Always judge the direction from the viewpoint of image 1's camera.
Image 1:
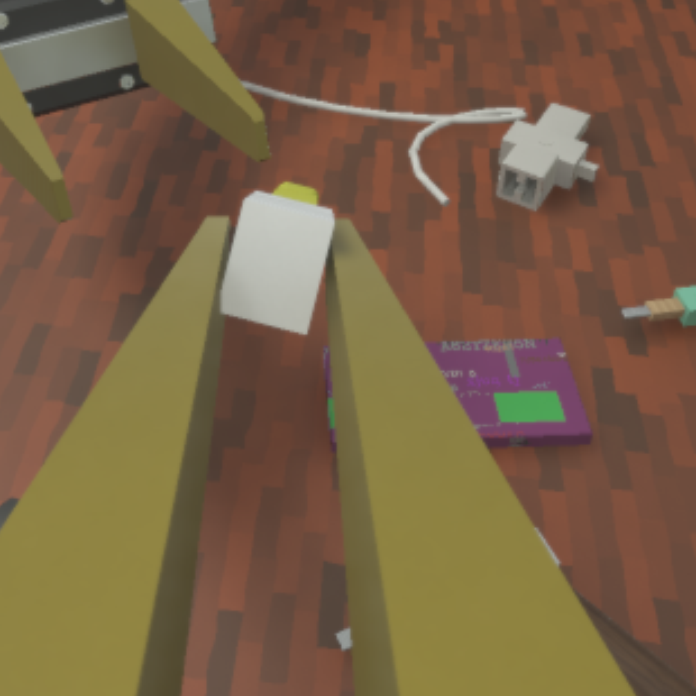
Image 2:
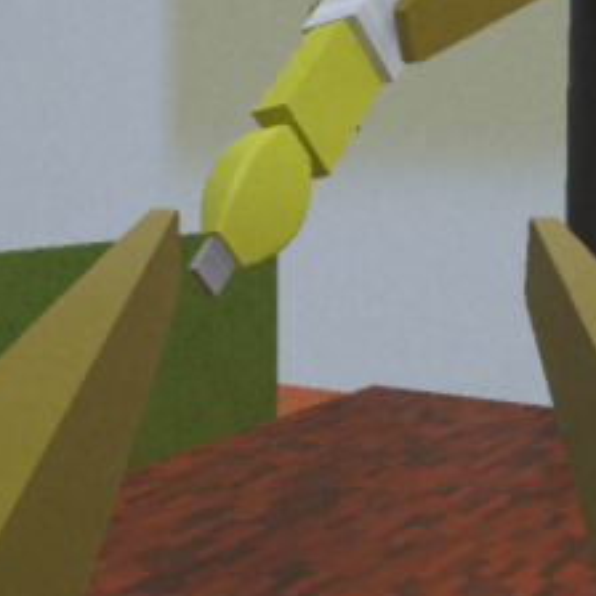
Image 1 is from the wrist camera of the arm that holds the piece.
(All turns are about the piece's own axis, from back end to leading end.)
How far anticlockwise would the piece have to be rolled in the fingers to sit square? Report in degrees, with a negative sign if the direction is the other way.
13
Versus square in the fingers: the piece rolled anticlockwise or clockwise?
Clockwise
